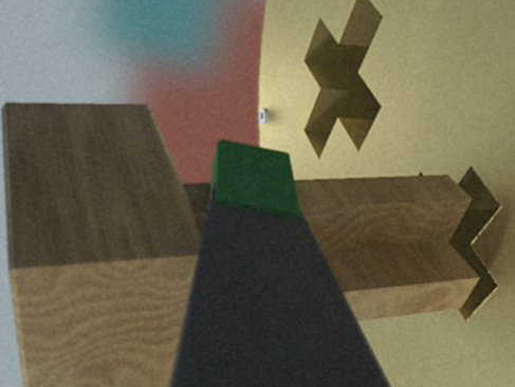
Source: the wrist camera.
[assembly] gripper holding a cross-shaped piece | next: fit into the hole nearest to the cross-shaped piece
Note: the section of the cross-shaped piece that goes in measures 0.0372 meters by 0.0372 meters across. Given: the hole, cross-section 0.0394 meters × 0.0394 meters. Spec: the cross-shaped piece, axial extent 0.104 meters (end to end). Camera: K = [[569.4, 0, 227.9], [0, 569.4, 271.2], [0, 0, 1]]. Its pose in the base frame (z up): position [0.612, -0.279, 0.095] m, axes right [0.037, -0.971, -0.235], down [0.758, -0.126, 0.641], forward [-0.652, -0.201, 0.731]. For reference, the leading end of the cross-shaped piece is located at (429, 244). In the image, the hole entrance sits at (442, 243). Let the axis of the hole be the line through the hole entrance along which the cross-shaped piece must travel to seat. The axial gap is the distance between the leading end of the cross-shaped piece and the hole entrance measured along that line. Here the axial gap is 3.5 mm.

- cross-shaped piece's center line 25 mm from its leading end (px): (347, 251)
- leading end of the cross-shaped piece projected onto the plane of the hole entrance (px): (440, 244)
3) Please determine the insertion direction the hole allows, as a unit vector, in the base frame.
[-0.22, -0.98, 0.00]
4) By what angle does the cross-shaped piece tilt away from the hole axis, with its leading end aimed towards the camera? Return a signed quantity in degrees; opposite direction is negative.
1
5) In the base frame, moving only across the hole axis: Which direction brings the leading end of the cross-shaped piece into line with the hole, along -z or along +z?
-z
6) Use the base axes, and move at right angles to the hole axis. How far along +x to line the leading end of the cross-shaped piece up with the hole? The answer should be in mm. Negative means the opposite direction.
0.3
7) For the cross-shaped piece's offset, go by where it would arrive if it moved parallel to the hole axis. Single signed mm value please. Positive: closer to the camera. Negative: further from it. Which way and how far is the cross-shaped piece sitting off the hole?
-0.8
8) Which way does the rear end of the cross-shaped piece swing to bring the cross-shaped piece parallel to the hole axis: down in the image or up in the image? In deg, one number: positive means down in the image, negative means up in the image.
-2
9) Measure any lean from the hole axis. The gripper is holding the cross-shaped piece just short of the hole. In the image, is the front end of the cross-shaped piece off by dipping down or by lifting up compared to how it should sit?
up
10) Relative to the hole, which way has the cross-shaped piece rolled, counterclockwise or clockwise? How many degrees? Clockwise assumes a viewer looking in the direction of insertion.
8° counterclockwise
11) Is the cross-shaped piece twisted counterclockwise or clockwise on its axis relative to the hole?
counterclockwise
